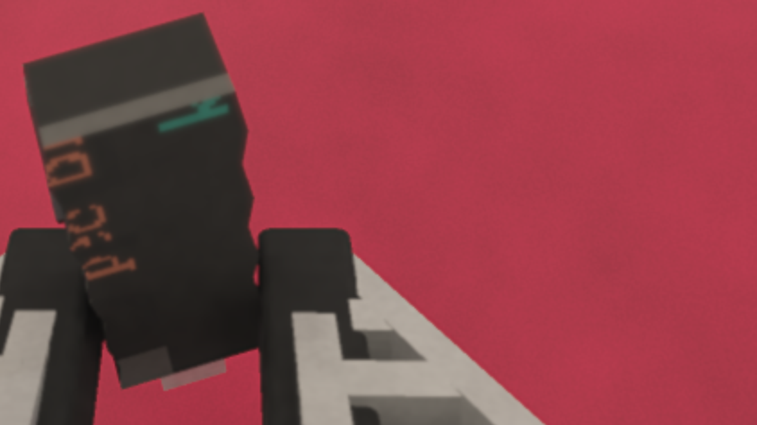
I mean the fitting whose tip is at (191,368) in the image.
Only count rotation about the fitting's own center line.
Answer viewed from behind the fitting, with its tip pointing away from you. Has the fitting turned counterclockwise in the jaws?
yes
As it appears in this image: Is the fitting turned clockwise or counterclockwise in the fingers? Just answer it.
counterclockwise
